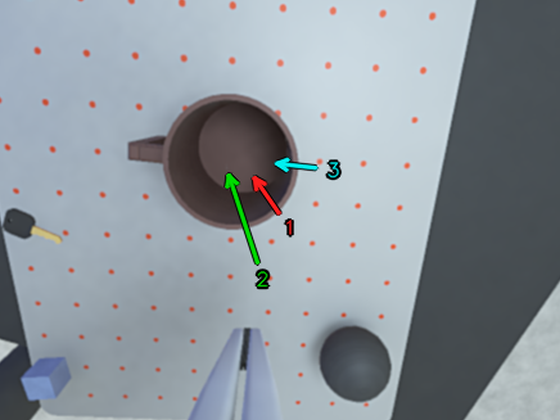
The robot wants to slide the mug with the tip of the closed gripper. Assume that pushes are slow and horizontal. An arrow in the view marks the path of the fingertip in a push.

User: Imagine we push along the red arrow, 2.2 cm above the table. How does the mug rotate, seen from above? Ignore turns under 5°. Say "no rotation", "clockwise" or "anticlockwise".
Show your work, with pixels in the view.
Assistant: The push goes from (278, 213) to (254, 178).
In the view, it goes mostly up.
The center of mass is at (231, 153). Projected to the push's height, it's at (234, 150).
The push's line passes through the center of mass.
Pushing up, through the center of mass, slides it with almost no turn.
Answer: no rotation
